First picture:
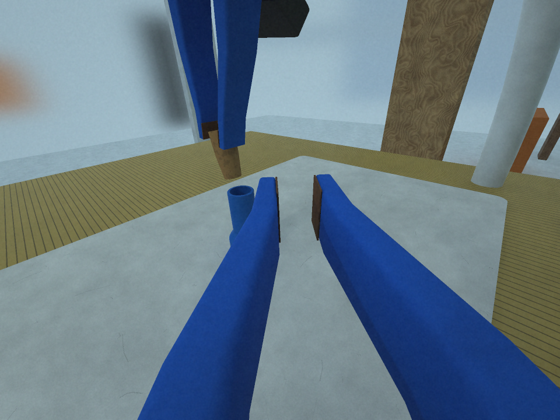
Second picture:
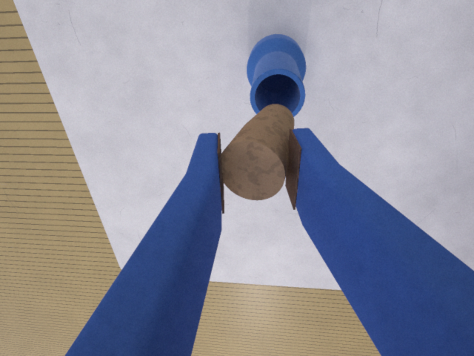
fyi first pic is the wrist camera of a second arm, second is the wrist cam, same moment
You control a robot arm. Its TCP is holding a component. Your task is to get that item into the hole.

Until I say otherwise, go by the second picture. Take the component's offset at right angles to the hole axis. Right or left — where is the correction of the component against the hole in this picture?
Right
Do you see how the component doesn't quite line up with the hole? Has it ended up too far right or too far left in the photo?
It's ended up too far left.
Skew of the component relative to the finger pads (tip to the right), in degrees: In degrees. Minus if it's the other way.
+20.2
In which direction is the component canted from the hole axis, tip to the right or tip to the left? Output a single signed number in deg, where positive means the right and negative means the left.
+11.4
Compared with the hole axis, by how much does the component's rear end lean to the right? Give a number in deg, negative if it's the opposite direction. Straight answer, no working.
-11.4
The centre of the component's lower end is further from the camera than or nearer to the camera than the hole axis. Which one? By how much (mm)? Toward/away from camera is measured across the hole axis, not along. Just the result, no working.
further, 6 mm
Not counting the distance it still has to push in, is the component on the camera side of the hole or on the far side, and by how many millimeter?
On the far side, 6 mm.
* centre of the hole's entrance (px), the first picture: [240, 190]
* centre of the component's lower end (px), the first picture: [233, 176]
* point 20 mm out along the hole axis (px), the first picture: [238, 172]
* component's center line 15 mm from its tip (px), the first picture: [229, 161]
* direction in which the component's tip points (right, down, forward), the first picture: [0.18, 0.92, 0.36]
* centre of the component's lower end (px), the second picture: [275, 121]
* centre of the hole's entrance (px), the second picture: [277, 97]
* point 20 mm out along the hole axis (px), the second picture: [277, 111]
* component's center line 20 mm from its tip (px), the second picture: [266, 140]
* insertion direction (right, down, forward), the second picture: [0.11, -0.54, 0.84]
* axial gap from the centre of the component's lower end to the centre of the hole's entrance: 17 mm
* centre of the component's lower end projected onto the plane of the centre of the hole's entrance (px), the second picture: [275, 109]
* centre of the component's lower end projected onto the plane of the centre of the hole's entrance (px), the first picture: [235, 192]
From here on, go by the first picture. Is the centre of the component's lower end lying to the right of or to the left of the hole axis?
left
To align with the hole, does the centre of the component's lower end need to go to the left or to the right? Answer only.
right
